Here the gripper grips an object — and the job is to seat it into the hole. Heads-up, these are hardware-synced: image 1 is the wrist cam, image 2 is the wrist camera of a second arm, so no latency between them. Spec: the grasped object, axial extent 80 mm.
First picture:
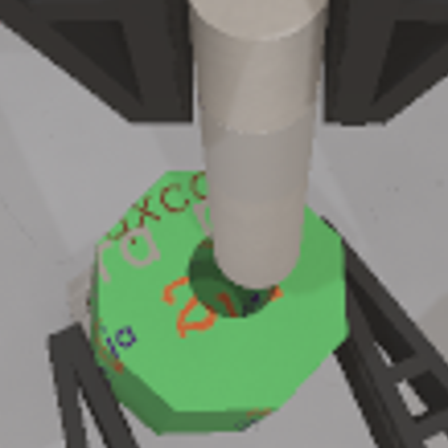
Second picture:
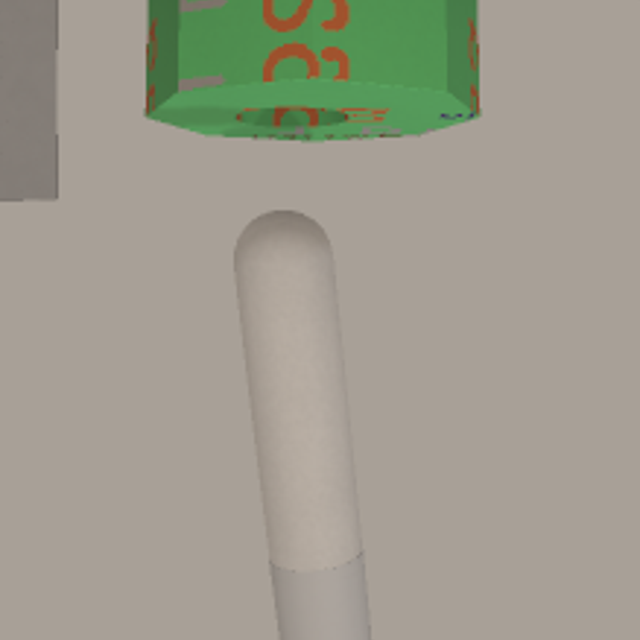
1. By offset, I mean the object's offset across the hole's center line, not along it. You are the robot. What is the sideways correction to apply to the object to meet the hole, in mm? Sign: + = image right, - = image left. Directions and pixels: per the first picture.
-2 mm
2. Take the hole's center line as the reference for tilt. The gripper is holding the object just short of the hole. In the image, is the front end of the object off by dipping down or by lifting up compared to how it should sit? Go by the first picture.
down
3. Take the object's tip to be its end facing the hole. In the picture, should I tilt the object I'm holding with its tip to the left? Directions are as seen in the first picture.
Yes
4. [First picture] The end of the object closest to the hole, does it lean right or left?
It leans right.
